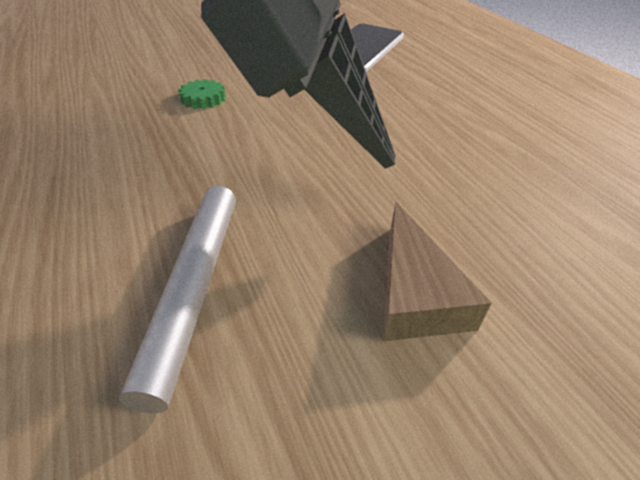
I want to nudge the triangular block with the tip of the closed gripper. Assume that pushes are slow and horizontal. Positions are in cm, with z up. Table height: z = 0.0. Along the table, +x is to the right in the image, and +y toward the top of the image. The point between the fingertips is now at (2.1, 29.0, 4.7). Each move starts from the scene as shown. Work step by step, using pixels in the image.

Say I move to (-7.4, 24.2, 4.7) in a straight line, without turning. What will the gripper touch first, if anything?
Path of the gripper's tip: (390, 162) to (233, 205)
Height above the table: 4.7 cm to 4.7 cm
Nothing is in the way.
Answer: Nothing

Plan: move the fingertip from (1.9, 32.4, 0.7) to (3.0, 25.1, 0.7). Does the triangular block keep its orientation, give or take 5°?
Center of mass: (419, 281)
Path: (375, 180) to (401, 247)
The line of the push goes through the center of mass.
That leaves almost no lever to turn it.
Answer: Yes

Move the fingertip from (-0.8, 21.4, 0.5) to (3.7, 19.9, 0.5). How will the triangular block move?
Center of mass: (419, 281)
Path: (346, 293) to (426, 314)
Looking along the push, its line passes 1.7 cm right of the center of mass.
Pushing on the right turns it counterclockwise.
Answer: It slides, and turns counterclockwise by about 30° (seen from above).

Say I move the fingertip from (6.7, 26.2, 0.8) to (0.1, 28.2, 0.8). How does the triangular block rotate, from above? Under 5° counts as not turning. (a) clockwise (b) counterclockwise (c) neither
Center of mass: (419, 281)
Path: (454, 236) to (354, 214)
Looking along the push, its line passes 5.2 cm right of the center of mass.
Pushing on the right turns it counterclockwise.
Answer: b

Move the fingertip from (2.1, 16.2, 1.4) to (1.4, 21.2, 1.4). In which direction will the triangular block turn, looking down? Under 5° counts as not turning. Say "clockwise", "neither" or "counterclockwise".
Center of mass: (419, 281)
Path: (410, 365) to (385, 285)
Looking along the push, its line passes 2.1 cm left of the center of mass.
Pushing on the left turns it clockwise.
Answer: clockwise
